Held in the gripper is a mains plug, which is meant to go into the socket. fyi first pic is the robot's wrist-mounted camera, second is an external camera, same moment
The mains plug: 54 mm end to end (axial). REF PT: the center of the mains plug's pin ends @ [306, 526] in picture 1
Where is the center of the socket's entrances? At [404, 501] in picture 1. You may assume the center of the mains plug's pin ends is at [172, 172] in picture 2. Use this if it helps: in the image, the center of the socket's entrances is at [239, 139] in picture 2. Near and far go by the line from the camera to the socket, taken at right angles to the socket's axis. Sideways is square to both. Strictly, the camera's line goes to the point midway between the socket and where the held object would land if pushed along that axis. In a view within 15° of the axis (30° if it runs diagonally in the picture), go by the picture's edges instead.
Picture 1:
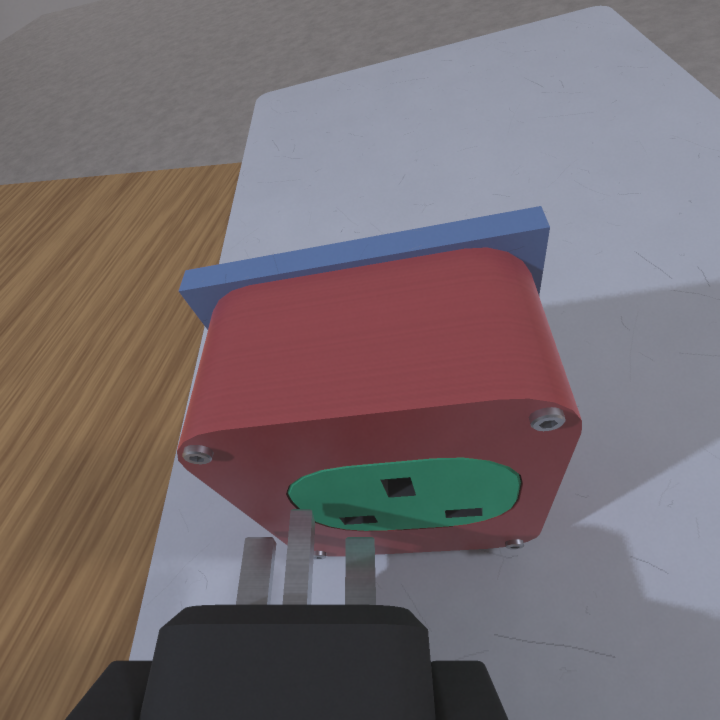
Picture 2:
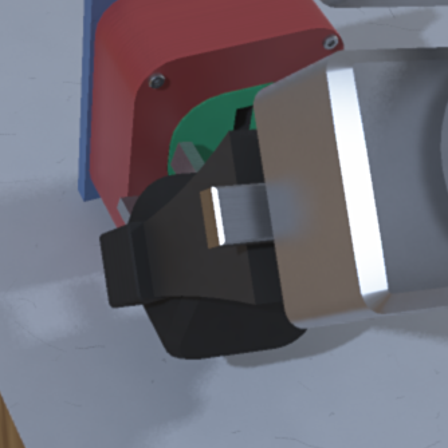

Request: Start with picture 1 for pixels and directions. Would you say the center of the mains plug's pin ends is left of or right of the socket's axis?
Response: Left
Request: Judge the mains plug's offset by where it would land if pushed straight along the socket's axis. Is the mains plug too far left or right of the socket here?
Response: left
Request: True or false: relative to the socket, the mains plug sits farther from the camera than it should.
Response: True
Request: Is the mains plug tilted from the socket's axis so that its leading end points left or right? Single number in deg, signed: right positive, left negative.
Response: 0
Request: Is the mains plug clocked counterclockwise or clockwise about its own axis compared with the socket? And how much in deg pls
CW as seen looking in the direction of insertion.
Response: 13° clockwise
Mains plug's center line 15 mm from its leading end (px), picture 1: [301, 609]
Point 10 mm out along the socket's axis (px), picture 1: [408, 557]
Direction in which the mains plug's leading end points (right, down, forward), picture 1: [0.00, -0.80, 0.59]
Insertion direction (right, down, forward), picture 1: [0.00, -0.80, 0.59]
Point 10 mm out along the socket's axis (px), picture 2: [254, 163]
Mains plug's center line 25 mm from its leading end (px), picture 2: [209, 235]
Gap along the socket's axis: 2 mm
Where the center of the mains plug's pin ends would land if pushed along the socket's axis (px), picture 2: [169, 167]
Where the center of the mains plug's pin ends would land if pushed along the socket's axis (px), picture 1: [307, 515]
